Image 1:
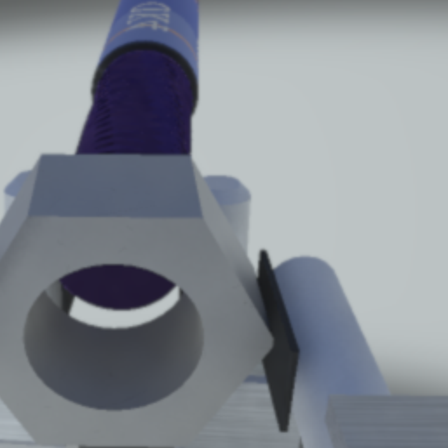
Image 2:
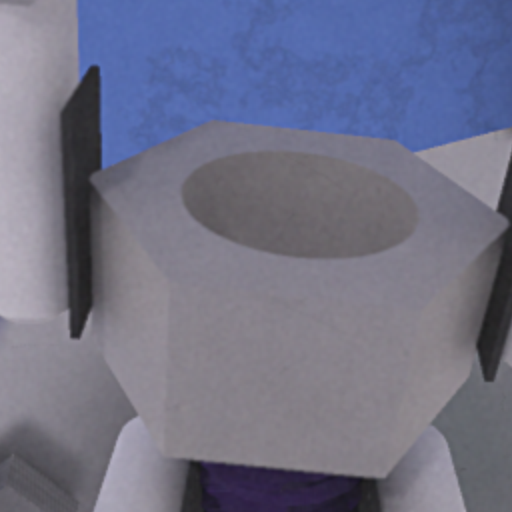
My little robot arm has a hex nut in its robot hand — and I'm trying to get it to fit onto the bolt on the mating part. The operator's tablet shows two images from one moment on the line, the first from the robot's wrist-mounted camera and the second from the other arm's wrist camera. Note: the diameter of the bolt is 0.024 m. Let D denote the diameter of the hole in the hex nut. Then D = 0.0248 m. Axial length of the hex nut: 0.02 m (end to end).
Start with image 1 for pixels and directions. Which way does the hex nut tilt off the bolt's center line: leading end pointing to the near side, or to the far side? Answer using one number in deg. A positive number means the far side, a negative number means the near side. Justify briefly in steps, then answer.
If it were straight, the hex nut would be seen about 32° from end-on
It's seen about 31° from end-on
Its rear end leans 32 - 31 = 1° to the near side, so its leading end points to the far side
=> +1

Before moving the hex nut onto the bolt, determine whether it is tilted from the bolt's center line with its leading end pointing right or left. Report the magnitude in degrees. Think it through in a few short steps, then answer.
Leading end at (114, 264)
20 mm back along its center line: (113, 339)
If it were straight, that would be at (101, 340)
The difference has a component of 11.9 px right
At about 7.26 px/mm, that's 11.9 / 7.26 = 1.6 mm
Its rear end leans asin(1.6 / 20) = 5° that way, so its leading end points left
=> left, 5 degrees
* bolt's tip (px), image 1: (116, 255)
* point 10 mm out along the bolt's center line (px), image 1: (111, 289)
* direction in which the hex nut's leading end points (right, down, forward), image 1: [0.01, -0.46, 0.89]
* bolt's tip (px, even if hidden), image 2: (281, 379)
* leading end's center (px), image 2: (281, 358)
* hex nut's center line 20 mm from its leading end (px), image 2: (300, 203)
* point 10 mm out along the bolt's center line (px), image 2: (282, 308)
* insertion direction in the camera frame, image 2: [-0.01, 0.79, 0.61]
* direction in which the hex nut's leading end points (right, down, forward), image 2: [-0.10, 0.80, 0.60]
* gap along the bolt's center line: 2.9 mm
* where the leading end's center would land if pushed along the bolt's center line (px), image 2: (280, 378)
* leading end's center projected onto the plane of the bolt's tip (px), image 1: (116, 254)

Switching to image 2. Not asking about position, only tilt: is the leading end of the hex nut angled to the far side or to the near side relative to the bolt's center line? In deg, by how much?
near side, 1 degree

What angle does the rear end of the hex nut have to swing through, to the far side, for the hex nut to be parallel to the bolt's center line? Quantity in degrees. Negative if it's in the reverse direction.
-1

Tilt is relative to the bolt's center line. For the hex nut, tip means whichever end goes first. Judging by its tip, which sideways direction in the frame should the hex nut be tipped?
Right
